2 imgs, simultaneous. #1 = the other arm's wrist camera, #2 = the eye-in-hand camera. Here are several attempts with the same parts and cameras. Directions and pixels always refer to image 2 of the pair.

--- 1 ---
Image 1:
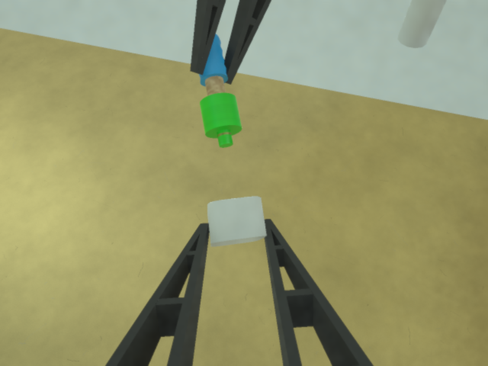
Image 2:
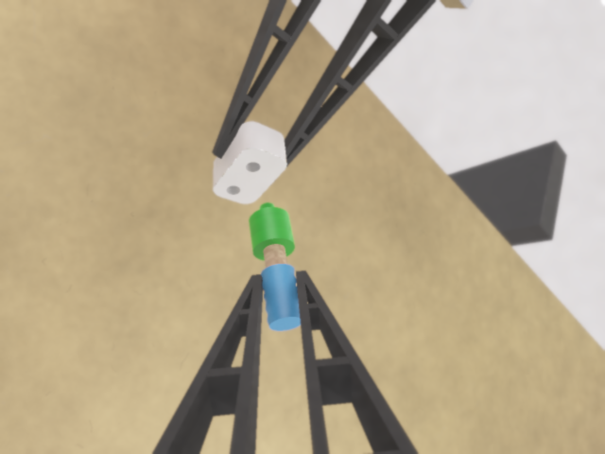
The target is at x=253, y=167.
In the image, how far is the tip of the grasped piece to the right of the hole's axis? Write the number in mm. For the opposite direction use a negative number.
4.7
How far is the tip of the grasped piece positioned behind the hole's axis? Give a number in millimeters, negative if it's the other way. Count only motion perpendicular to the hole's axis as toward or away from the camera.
-2.6
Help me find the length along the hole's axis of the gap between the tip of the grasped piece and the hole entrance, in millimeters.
24.2 mm

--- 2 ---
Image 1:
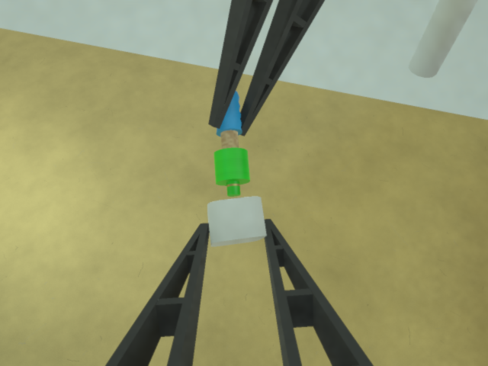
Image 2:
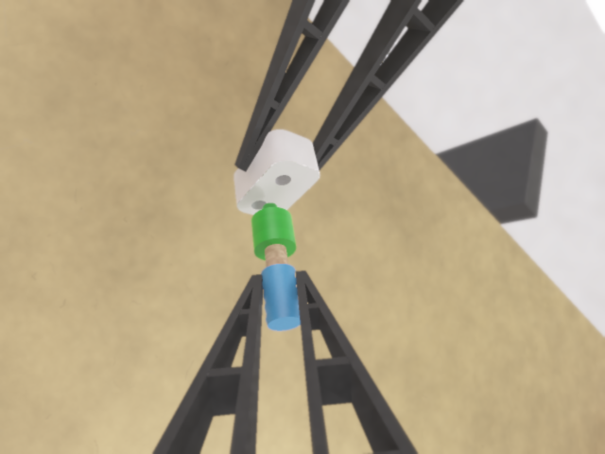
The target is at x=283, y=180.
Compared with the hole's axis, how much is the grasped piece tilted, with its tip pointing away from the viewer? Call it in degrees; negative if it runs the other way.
3
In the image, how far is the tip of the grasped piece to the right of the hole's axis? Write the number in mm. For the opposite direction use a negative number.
-7.0
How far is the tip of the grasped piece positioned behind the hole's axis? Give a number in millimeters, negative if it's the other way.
9.2
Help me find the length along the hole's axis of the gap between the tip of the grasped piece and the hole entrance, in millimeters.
5.2 mm

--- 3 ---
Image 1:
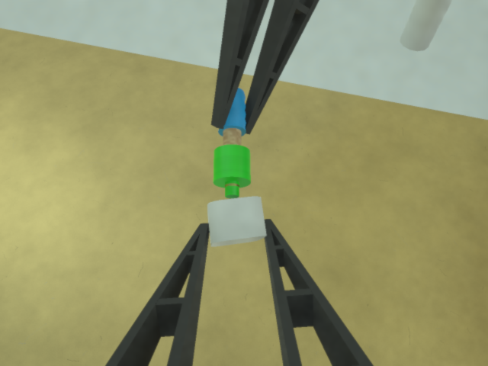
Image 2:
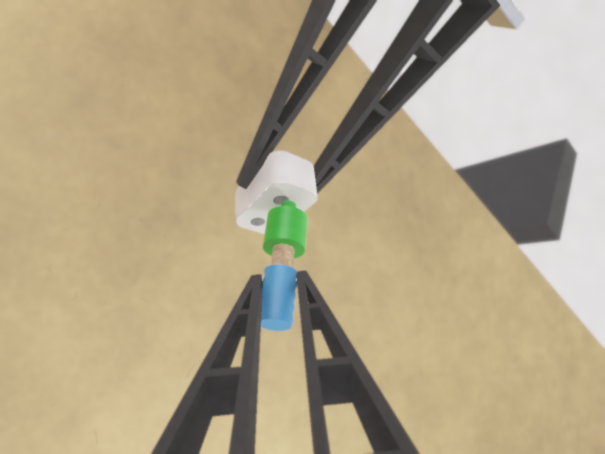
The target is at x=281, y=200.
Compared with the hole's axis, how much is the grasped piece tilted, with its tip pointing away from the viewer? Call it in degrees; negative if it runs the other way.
0
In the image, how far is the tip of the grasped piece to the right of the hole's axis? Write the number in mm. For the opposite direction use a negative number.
3.1
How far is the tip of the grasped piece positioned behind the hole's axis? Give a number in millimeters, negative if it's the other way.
0.2
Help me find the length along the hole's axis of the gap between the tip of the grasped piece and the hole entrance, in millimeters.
2.4 mm
